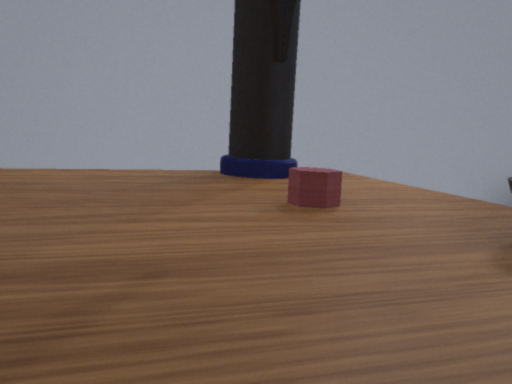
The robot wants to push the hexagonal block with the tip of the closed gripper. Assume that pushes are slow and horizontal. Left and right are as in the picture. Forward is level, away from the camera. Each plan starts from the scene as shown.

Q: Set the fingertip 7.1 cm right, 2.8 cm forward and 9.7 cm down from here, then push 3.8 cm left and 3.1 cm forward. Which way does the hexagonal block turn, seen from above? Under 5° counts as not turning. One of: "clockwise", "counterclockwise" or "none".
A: clockwise

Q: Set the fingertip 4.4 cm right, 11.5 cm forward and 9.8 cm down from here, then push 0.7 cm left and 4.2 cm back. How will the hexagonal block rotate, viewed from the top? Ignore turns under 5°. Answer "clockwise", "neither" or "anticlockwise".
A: neither
